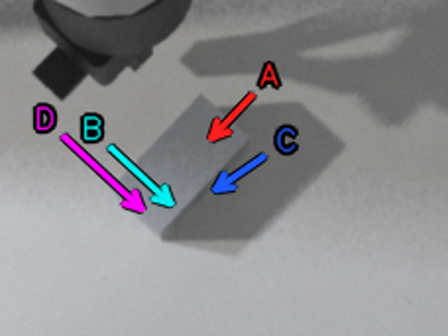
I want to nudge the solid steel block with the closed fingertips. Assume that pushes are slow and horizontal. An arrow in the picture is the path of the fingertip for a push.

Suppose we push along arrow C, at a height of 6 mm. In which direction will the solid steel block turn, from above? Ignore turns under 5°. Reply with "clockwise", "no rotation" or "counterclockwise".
no rotation
